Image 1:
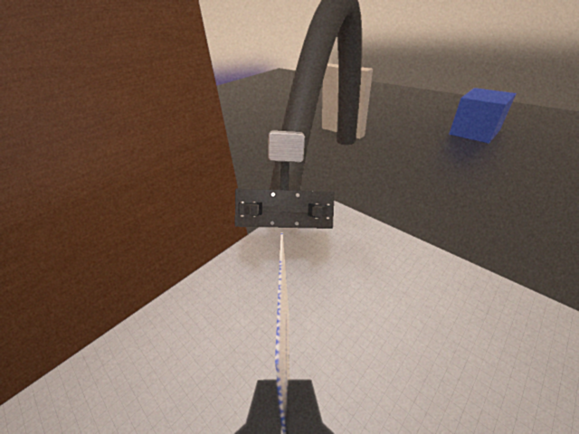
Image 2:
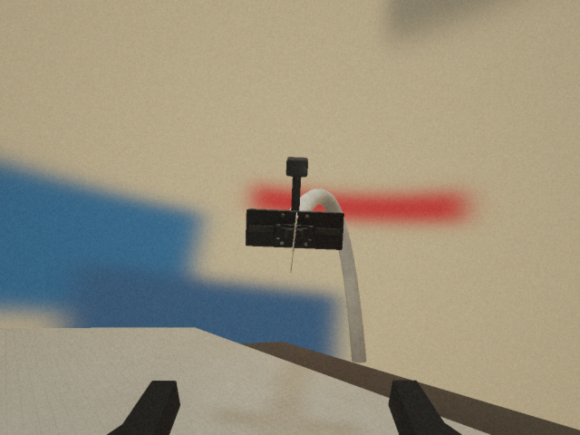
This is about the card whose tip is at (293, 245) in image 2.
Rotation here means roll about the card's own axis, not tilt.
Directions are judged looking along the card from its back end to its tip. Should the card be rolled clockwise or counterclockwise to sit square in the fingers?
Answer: clockwise
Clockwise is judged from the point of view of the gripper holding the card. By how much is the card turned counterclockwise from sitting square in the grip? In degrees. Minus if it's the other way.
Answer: 4
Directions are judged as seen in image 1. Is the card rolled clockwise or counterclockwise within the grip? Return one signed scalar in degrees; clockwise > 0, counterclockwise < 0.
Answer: -4
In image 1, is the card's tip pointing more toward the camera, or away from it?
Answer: away
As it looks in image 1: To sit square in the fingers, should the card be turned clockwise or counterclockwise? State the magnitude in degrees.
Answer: clockwise, 4°
